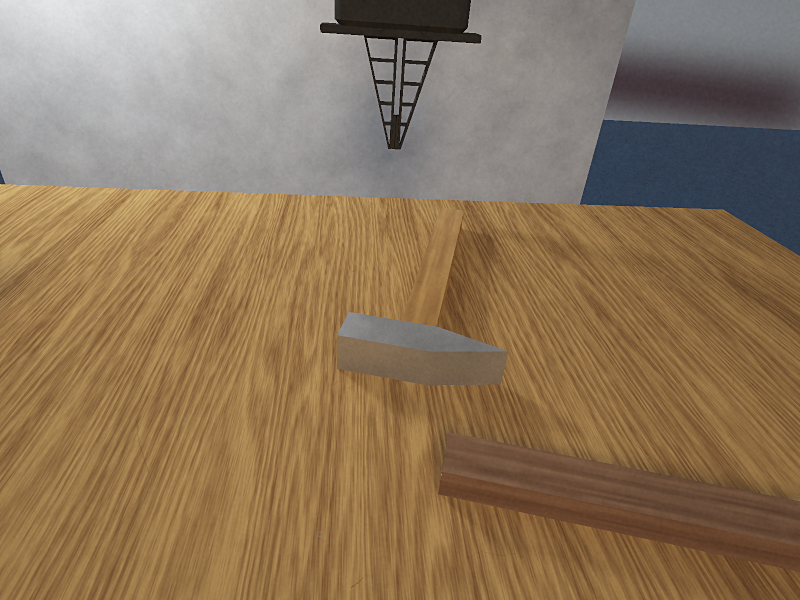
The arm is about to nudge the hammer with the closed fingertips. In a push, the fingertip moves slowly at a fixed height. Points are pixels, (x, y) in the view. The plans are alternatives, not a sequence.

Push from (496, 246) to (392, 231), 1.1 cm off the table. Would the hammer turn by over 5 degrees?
Yes

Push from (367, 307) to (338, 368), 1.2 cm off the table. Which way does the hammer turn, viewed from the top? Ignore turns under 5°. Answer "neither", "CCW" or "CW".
CCW

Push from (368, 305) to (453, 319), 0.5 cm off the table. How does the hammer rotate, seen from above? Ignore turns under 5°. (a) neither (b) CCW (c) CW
c

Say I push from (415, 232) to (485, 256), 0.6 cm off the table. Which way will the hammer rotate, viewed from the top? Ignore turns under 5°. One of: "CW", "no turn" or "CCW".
CW

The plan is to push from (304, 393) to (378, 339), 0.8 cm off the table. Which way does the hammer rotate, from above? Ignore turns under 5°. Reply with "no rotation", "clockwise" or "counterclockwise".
clockwise

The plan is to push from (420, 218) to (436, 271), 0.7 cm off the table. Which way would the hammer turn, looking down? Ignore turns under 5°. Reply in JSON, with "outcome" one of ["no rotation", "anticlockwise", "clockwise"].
{"outcome": "clockwise"}

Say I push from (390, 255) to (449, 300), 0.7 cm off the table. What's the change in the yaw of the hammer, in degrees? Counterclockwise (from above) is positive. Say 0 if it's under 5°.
-26
